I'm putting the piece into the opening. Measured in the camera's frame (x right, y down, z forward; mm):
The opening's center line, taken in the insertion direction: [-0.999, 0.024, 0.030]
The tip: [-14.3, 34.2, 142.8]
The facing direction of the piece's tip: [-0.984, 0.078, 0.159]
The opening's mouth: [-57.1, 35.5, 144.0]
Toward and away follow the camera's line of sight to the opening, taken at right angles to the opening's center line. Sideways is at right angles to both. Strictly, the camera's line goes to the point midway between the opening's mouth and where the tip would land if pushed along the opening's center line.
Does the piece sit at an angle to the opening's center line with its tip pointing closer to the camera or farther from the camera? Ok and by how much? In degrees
8° farther
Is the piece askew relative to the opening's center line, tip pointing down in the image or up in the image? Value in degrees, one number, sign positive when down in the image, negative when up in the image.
+1
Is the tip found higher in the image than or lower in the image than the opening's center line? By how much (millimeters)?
0.3 mm higher
